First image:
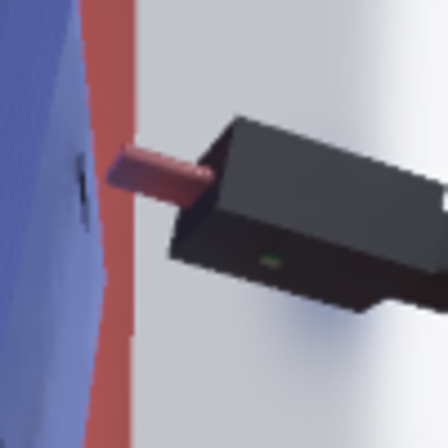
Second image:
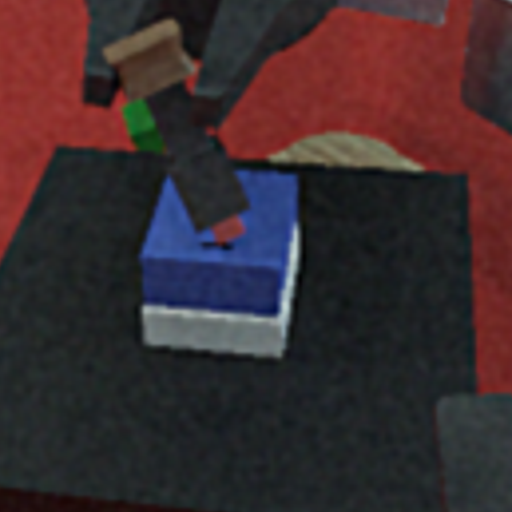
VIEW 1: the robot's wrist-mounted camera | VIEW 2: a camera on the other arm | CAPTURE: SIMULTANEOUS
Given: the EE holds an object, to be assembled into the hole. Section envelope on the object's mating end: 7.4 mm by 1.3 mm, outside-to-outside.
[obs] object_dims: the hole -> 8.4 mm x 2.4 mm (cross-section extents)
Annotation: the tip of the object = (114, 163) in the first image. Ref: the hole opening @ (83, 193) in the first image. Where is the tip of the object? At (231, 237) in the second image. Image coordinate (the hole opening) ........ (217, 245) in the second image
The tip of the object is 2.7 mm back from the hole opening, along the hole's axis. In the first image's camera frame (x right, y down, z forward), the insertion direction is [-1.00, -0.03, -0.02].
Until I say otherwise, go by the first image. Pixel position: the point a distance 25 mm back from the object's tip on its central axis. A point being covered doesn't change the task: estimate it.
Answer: (400, 251)

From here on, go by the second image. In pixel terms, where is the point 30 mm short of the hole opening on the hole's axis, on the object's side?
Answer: (214, 141)

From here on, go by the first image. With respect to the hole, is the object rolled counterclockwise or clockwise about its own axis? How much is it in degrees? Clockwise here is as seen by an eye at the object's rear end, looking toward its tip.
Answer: Counterclockwise, 24°

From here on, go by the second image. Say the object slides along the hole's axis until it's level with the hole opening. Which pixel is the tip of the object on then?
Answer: (231, 246)

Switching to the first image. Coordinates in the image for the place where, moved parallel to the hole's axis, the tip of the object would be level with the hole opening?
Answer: (79, 162)

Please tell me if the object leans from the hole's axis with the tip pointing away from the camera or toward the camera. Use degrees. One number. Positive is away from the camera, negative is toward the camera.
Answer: -14

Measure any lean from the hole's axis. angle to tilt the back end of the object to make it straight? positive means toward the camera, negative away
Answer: +14°

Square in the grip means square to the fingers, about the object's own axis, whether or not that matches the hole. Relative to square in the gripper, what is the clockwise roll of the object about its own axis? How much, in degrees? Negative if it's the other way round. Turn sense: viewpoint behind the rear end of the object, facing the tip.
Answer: -24

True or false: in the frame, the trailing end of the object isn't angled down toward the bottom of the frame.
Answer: False

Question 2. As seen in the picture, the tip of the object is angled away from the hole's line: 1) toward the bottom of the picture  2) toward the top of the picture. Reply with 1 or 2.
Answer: 2

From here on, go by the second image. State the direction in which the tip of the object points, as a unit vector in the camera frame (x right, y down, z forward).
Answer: [0.37, 0.83, 0.42]

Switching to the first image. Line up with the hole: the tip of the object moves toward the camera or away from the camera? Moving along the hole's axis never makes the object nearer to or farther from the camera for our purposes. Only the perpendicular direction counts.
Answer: Away

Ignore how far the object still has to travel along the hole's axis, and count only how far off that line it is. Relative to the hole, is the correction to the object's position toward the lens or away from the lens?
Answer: Away from the lens

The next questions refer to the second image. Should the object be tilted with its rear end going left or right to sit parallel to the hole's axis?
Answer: Right

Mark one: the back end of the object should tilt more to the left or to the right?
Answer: right

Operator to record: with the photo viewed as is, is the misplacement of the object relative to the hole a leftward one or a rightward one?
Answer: Rightward

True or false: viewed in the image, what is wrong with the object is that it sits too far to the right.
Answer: True
